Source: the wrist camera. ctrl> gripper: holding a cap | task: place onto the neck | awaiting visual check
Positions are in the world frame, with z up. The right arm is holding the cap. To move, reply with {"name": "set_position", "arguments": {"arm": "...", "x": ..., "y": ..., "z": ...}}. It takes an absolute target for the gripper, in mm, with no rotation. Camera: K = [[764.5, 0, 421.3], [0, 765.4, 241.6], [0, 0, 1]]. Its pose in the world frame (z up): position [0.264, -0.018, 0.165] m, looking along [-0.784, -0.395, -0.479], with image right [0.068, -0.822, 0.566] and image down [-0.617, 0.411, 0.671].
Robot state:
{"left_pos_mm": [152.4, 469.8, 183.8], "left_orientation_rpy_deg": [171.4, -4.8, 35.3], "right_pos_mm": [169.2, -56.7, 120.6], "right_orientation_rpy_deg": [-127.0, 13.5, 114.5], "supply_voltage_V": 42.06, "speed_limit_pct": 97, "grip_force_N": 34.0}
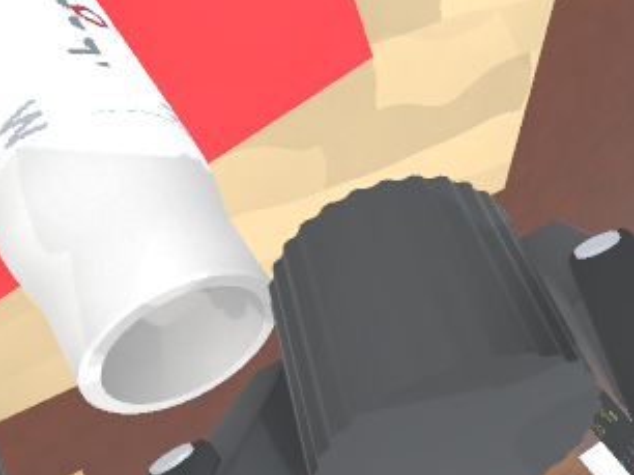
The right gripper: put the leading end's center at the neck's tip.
{"name": "set_position", "arguments": {"arm": "right", "x": 161.0, "y": -26.8, "z": 111.0}}
